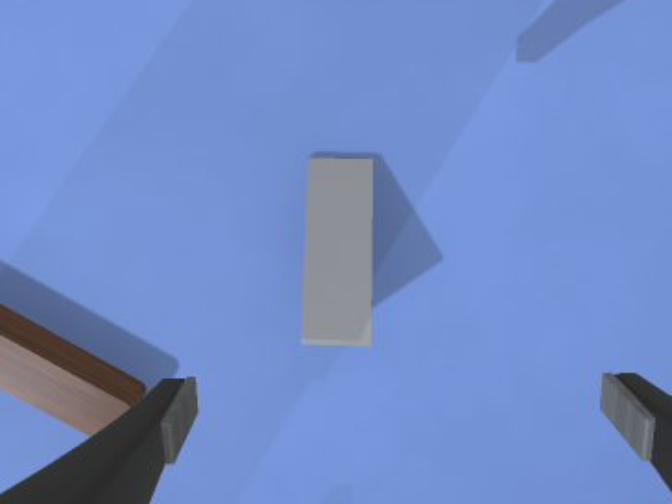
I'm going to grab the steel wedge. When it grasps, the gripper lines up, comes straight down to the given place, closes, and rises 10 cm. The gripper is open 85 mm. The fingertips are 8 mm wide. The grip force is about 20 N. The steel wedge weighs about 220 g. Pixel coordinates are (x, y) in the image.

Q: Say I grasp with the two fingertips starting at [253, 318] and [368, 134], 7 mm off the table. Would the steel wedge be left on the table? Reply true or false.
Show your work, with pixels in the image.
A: Way in: clear.
The fingers overlap it by 13 mm from their tips.
They meet a corner or a slope.
That's too steep for friction to hold.
Answer: true
